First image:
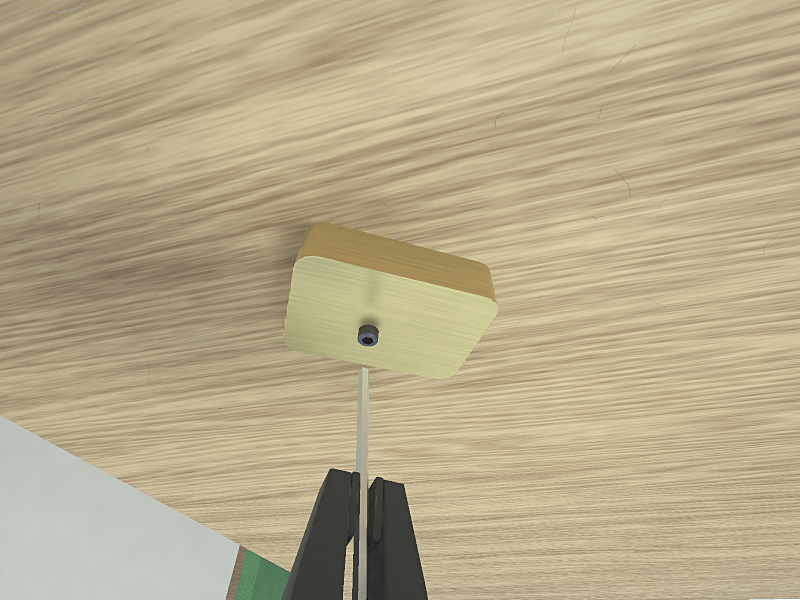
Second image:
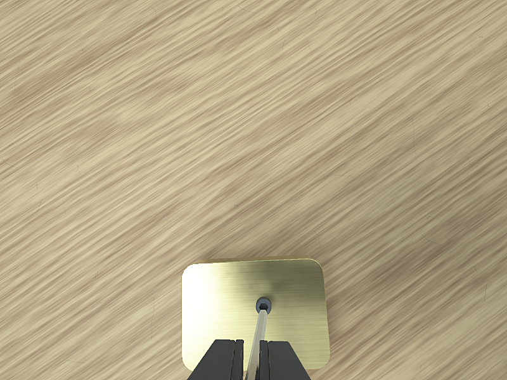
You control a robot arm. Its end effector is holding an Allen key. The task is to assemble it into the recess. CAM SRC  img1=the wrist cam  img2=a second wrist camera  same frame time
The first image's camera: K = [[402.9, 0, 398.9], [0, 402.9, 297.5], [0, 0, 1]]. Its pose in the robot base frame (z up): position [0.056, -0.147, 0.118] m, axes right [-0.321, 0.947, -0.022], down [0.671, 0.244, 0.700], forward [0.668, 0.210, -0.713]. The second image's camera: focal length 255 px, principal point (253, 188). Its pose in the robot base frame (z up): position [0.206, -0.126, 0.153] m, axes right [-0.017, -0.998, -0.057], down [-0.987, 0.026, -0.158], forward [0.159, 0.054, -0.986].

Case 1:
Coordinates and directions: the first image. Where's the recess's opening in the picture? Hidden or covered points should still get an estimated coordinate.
(367, 340)

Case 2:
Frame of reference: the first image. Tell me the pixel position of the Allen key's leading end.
(363, 370)

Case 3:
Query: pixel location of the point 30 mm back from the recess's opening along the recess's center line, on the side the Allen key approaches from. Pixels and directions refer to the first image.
(360, 415)

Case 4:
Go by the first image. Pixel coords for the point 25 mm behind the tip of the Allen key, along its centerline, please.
(362, 436)

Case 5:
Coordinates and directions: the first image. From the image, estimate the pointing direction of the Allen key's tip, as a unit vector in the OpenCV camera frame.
[-0.05, -0.66, 0.75]

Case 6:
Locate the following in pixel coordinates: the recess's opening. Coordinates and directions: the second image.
(263, 307)

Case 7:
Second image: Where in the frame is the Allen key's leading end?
(263, 313)

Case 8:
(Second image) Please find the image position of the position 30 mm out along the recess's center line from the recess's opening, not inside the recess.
(262, 332)

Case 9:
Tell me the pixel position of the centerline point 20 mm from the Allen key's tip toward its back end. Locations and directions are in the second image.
(259, 336)

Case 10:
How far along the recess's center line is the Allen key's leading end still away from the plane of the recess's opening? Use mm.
12.4 mm

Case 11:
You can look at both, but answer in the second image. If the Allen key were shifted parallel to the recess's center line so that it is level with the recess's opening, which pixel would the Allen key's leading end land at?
(263, 305)

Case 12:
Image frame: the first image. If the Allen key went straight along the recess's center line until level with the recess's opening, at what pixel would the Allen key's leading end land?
(366, 342)

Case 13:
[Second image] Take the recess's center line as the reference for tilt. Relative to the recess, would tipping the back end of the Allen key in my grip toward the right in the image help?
Yes

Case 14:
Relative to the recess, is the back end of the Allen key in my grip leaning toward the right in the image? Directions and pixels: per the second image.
No

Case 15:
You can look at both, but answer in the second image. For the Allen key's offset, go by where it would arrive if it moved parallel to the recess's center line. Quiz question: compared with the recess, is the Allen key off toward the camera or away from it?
Toward it

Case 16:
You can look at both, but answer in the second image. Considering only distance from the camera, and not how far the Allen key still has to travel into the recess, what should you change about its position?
Move it farther from the camera

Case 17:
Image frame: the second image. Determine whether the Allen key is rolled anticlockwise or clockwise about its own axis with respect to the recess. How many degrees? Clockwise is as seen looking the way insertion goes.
Hard to tell from this view: probably between 20° clockwise and 9° anticlockwise. I'd look again from closer, or from another side.

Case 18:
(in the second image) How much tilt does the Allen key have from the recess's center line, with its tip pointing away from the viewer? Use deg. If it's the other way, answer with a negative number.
-5

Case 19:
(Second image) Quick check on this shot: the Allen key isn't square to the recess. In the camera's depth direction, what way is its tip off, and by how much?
Toward the camera, 5°

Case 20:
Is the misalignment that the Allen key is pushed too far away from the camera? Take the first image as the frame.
Yes

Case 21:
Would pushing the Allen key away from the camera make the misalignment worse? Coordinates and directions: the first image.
Yes
